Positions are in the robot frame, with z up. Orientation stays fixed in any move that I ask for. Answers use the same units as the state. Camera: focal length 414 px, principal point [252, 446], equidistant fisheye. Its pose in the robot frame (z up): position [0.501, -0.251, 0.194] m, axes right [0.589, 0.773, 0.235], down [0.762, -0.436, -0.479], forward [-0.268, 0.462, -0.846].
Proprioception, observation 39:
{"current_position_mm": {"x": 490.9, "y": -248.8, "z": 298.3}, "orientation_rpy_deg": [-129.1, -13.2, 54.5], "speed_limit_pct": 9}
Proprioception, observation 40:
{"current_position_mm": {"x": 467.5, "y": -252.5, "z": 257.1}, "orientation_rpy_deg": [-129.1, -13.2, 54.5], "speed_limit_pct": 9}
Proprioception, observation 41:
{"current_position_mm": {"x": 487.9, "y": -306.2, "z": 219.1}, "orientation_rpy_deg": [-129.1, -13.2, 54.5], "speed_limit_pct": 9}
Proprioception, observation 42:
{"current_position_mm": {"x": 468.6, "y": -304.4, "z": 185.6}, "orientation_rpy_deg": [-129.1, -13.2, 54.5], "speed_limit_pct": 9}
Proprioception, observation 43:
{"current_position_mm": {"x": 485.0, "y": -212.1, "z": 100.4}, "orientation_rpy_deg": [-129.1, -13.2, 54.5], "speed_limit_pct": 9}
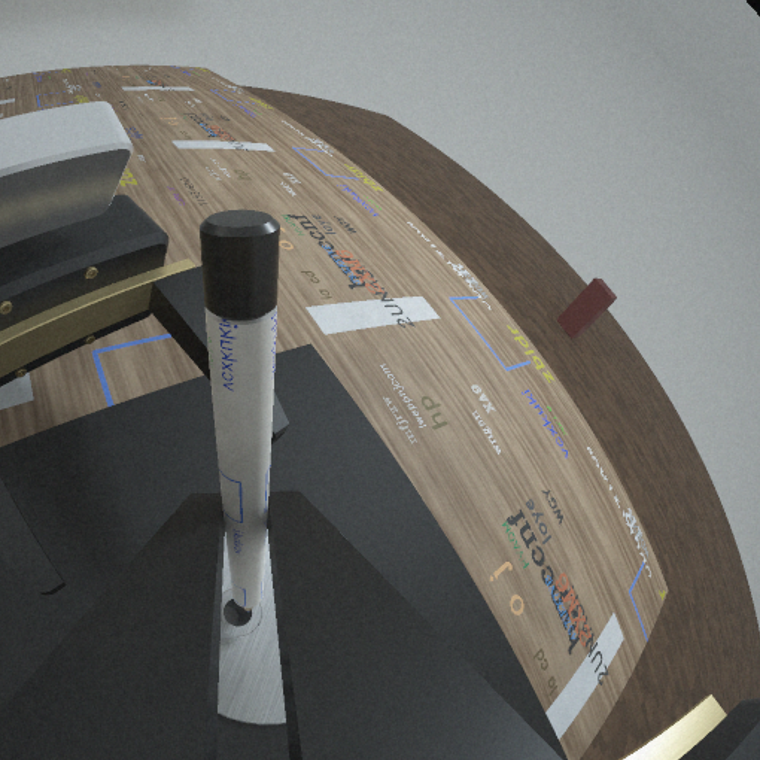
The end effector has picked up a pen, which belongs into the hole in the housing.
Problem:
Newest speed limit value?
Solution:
9%

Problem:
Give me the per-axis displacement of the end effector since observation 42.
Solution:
{"x": 16.4, "y": 92.3, "z": -85.2}
